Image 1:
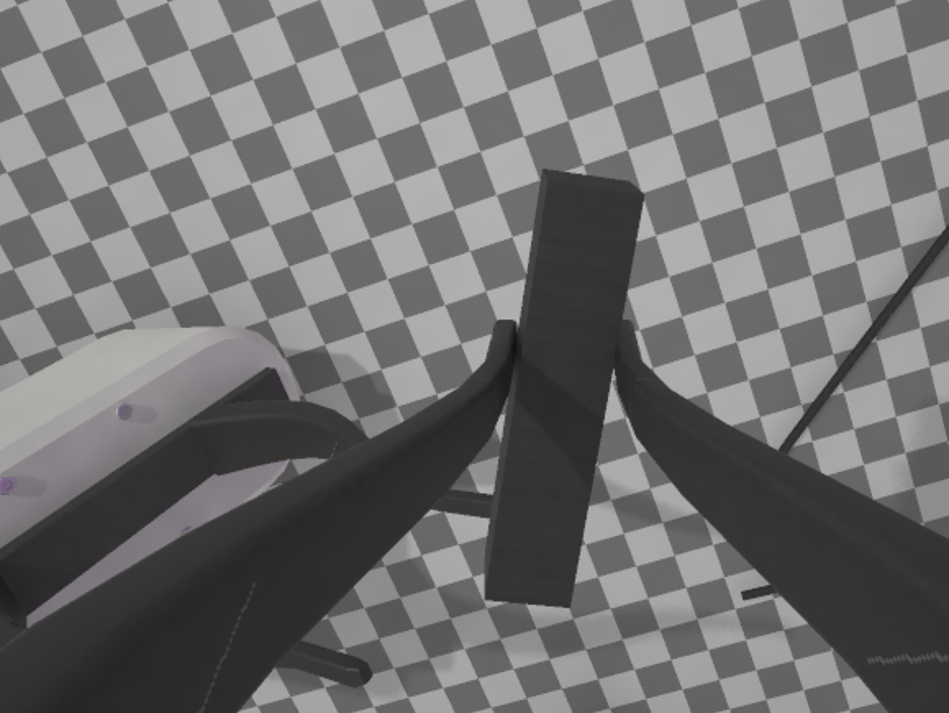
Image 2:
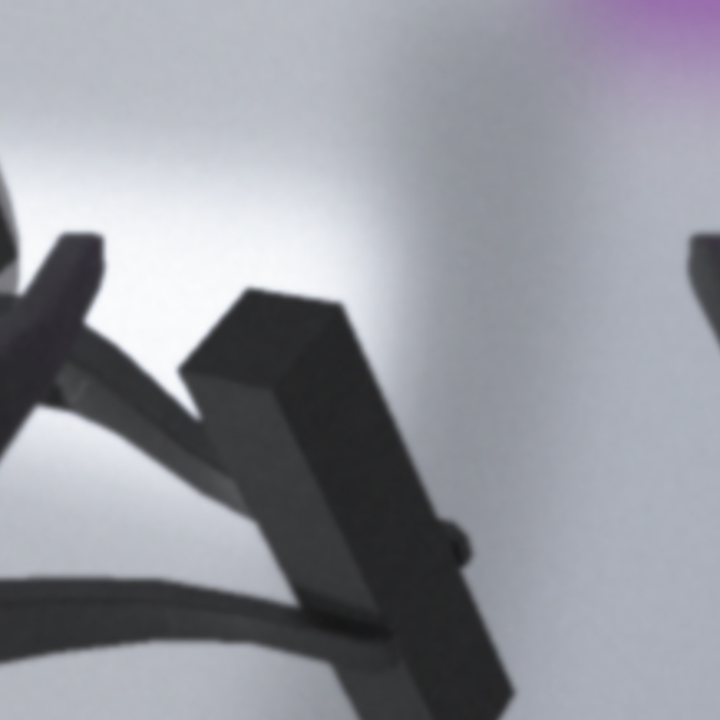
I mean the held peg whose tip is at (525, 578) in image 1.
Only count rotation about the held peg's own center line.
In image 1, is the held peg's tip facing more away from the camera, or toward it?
away
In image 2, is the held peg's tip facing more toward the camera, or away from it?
toward
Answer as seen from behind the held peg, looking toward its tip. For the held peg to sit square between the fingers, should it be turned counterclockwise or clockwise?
clockwise
